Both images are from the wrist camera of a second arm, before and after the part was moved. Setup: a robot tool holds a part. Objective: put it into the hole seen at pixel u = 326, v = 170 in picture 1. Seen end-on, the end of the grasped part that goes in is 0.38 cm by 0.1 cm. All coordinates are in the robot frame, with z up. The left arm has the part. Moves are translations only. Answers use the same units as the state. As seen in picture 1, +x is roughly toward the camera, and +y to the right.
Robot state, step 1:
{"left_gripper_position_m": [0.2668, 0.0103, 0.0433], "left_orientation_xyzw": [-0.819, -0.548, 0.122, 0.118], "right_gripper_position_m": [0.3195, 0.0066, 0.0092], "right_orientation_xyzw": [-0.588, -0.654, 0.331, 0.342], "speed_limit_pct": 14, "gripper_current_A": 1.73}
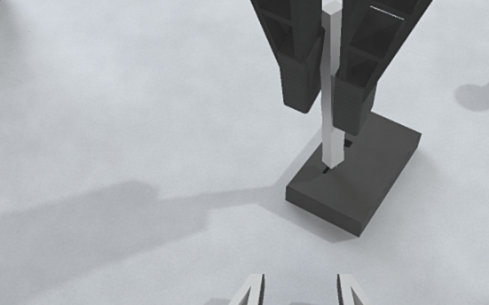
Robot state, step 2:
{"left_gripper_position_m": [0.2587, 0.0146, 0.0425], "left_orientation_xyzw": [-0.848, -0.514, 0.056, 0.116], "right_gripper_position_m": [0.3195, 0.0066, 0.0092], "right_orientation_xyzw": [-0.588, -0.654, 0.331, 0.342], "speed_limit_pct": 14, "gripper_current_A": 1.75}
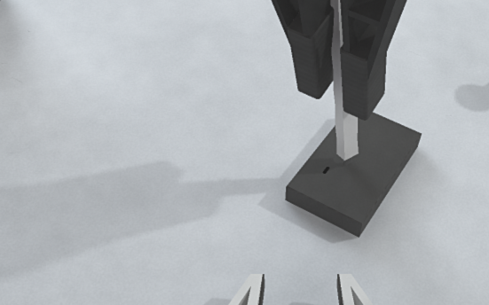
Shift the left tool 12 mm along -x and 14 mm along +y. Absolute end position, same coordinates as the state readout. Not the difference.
[0.2467, 0.0286, 0.0425]
